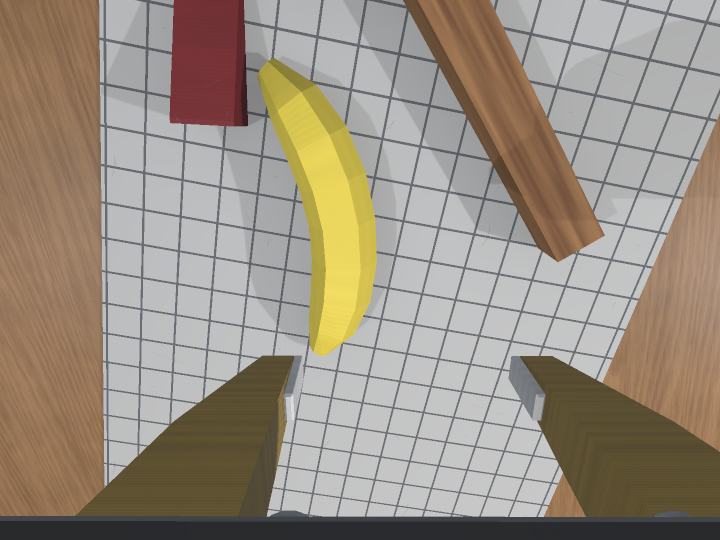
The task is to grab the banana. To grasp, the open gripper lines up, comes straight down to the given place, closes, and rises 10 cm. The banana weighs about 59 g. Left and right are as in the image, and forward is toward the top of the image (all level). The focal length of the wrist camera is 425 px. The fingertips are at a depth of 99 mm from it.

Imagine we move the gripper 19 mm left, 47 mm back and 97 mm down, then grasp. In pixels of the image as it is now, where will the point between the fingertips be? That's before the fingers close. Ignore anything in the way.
(343, 342)

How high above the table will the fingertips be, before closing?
17 mm

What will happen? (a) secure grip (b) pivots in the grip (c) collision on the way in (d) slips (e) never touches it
d

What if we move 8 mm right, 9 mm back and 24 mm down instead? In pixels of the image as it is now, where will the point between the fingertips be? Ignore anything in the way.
(422, 347)

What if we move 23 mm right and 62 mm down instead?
(451, 276)

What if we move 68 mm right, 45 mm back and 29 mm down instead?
(595, 436)

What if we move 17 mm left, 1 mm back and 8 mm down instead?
(334, 353)
